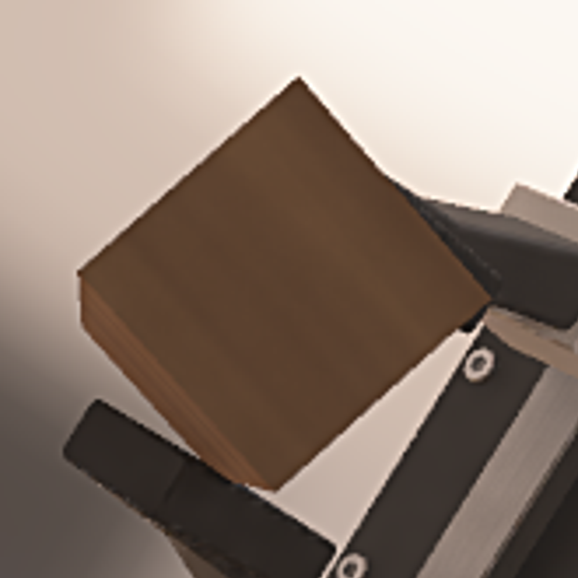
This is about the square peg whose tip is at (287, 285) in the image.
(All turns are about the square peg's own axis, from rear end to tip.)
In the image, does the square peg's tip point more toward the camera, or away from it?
toward
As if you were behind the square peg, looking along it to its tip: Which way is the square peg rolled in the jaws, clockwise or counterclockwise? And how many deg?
counterclockwise, 16°
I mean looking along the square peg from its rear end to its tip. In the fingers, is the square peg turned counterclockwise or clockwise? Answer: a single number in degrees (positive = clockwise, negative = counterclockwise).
-16
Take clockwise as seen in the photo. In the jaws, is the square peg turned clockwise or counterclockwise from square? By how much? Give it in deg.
clockwise, 16°
